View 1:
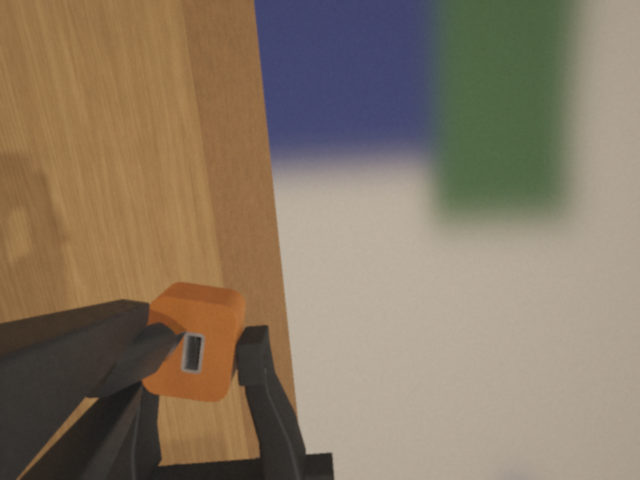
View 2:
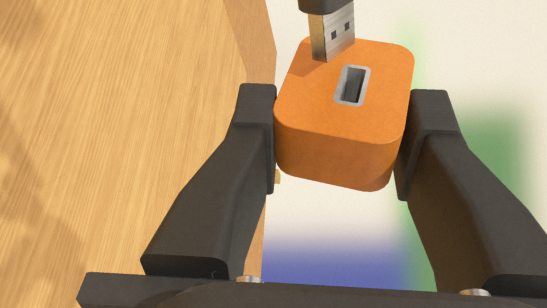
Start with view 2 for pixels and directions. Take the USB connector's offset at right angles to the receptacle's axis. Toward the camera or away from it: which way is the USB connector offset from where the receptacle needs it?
Away

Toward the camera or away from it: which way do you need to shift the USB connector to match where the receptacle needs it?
Toward

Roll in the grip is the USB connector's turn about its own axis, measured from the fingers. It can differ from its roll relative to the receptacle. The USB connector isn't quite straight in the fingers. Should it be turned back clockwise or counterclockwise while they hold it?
It should be turned back counterclockwise, 23 degrees.

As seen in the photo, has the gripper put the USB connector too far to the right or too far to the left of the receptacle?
It has put it too far to the left.

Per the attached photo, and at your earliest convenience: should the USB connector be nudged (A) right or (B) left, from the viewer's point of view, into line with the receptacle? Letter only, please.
A

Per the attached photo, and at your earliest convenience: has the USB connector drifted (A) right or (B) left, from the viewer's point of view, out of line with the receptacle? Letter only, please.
B

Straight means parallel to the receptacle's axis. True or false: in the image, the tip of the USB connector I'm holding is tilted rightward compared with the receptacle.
True

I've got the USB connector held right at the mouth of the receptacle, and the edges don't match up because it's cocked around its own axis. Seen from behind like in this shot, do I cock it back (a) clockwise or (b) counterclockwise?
b

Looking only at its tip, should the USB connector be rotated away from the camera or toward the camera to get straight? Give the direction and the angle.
Away from the camera, 12°
